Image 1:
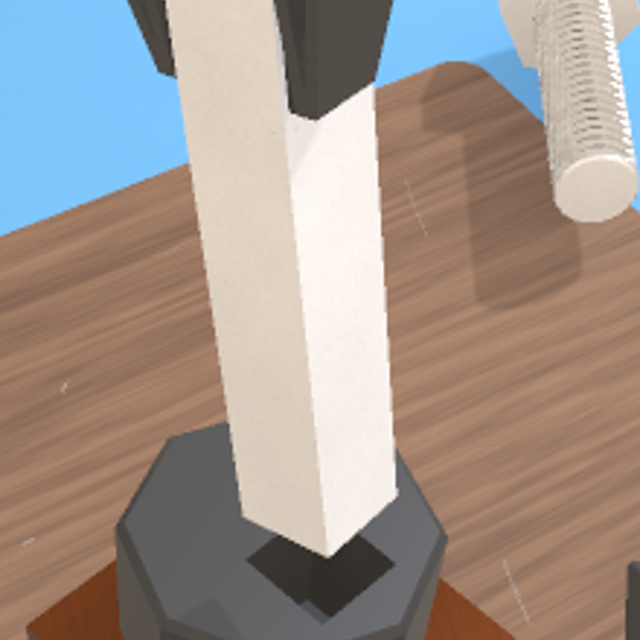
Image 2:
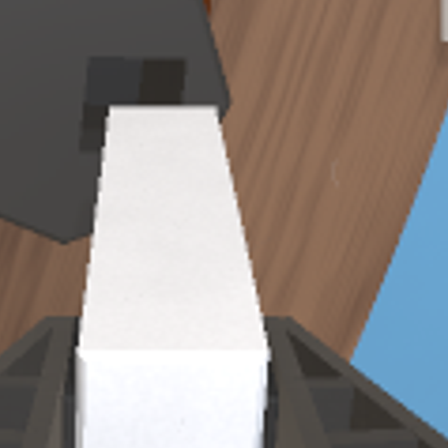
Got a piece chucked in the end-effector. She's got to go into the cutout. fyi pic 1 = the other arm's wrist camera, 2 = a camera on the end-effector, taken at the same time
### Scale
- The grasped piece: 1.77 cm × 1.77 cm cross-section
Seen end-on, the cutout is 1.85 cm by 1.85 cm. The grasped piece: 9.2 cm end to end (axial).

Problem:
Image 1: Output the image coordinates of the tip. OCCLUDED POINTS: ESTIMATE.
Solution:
[320, 510]
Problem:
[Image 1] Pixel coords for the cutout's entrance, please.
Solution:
[320, 562]
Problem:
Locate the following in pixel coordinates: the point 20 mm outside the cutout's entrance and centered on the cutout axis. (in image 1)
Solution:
[330, 488]
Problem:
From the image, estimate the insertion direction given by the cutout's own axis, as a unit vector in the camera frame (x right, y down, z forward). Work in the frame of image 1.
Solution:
[-0.06, 0.53, 0.84]
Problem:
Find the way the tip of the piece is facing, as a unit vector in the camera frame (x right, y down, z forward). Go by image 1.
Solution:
[0.10, 0.69, 0.72]
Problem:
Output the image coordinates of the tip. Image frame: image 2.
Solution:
[161, 155]
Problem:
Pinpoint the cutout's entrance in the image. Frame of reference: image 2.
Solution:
[133, 106]
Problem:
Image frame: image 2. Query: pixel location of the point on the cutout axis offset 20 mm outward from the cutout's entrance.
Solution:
[161, 142]
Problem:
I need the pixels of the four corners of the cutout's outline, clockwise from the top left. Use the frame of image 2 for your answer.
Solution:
[88, 56], [187, 59], [175, 153], [78, 152]
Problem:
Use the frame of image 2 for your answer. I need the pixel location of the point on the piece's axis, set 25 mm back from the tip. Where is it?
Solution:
[163, 205]
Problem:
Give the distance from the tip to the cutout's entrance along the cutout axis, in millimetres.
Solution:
18
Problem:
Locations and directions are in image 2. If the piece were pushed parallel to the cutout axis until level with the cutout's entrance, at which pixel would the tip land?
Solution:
[136, 122]
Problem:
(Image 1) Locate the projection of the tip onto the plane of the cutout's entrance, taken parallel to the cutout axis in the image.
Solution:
[312, 575]
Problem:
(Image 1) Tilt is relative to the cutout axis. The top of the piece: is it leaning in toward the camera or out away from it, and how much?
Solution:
Out away from the camera, 10 degrees
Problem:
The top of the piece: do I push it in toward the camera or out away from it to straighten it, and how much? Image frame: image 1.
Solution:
In toward the camera, 10 degrees
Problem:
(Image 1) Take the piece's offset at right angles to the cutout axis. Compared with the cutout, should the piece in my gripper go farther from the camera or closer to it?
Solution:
It should go farther from the camera.
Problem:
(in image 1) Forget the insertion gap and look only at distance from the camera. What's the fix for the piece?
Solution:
Move it away from the camera.
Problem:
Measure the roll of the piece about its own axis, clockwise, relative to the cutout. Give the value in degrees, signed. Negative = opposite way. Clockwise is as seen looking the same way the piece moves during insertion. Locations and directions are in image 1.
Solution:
-5
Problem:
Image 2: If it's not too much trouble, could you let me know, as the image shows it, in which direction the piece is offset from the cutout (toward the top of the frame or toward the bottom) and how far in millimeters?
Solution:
Toward the bottom of the frame, 3 mm
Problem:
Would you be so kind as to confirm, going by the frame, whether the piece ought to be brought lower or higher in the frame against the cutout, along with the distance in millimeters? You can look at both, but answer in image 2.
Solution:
Higher, 3 mm
